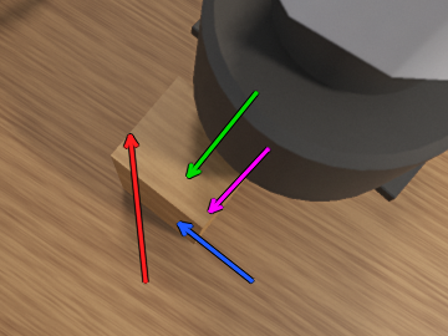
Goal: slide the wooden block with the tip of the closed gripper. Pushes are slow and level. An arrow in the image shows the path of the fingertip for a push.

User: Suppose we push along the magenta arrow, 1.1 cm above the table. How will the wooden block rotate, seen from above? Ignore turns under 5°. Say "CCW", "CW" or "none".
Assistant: CW
